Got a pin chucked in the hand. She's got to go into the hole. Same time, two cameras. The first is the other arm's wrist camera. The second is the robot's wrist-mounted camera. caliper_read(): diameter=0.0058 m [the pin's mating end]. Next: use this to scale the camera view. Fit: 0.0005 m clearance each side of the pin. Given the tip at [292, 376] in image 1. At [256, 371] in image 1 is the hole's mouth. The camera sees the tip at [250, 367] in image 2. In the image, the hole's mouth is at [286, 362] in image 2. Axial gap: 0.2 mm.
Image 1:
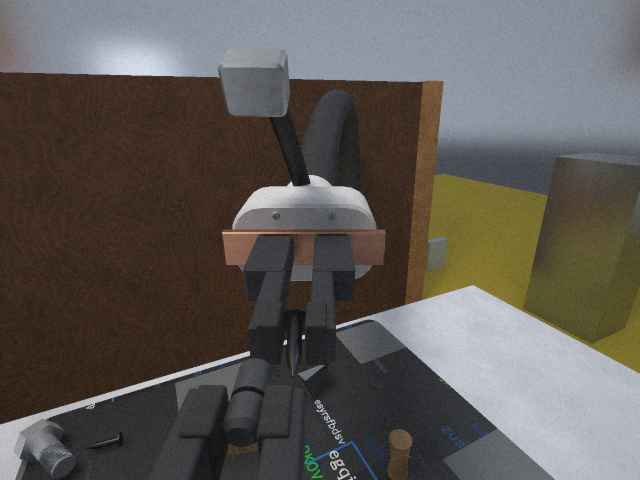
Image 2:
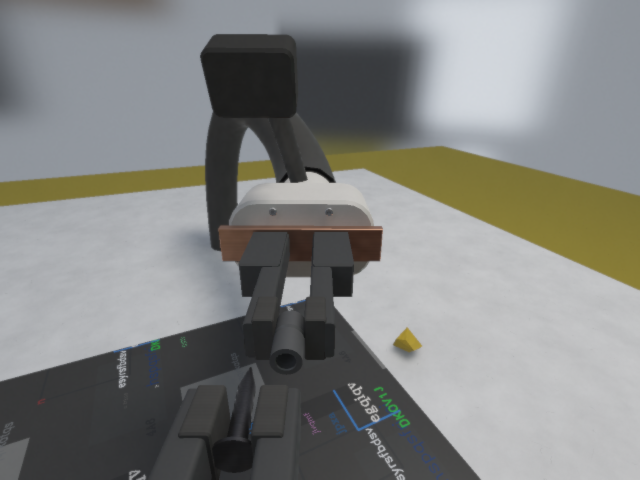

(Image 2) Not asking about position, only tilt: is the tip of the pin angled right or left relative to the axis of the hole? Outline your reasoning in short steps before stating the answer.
Tip at [250, 367]
30 mm back along its center line: [234, 451]
If it were straight, that would be at [229, 451]
The difference has a component of 5.4 px right
At about 3.82 px/mm, that's 5.4 / 3.82 = 1.4 mm
Its rear end leans asin(1.4 / 30) = 3° that way, so its tip points left
Answer: left

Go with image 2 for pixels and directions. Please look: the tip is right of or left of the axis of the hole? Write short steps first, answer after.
Tip at [250, 367], hole at [286, 362]
Gap along the axis ≈ 0.2 mm
Pushed straight in, it lands at [250, 367]
Its miss has a component of 33.6 px left
Scale that way ≈ 2.92 px/mm
Offset = 33.6 / 2.92 = 11.5 mm
Answer: left

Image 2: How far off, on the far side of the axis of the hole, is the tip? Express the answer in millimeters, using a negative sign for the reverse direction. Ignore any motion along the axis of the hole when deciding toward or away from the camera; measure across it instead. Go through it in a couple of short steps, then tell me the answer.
Image 2: tip at [250, 367], hole at [286, 362]
Image 1: tip at [292, 376], hole at [256, 371]
Let g be the gap along the axis, d the offset away from image 2's camera, and s the offset to the right in image 2
s ≈ -11.5 mm
In image 2 it looks 3.1 mm out along the axis: 0.68 g + 0.73 d + 0.05 s = 3.1
In image 1 it looks 0.6 mm out along the axis: 0.71 g - 0.63 d - 0.31 s = 0.6
Solving: g = 0.2 mm, d = 4.9 mm
Answer: 4.9
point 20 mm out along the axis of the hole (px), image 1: [265, 333]
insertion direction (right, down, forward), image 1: [0.00, 0.39, -0.92]
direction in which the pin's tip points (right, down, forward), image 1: [0.05, 0.39, -0.92]
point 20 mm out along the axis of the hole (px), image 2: [279, 412]
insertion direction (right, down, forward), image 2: [-0.01, -0.39, 0.92]
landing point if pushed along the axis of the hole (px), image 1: [292, 377]
